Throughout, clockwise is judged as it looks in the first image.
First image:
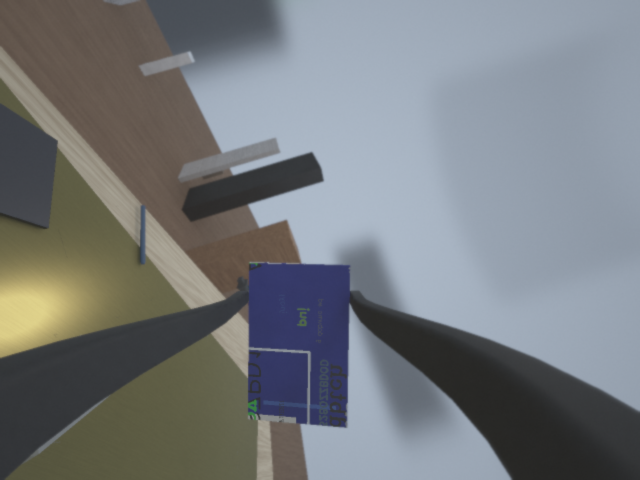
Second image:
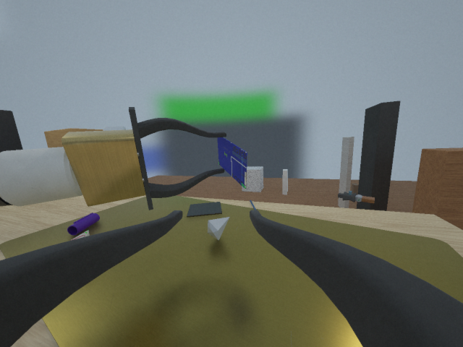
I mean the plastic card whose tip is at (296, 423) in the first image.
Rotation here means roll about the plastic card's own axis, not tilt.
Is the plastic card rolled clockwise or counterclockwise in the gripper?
clockwise
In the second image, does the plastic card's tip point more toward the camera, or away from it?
toward
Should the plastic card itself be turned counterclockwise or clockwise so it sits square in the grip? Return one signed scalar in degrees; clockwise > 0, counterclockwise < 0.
-6
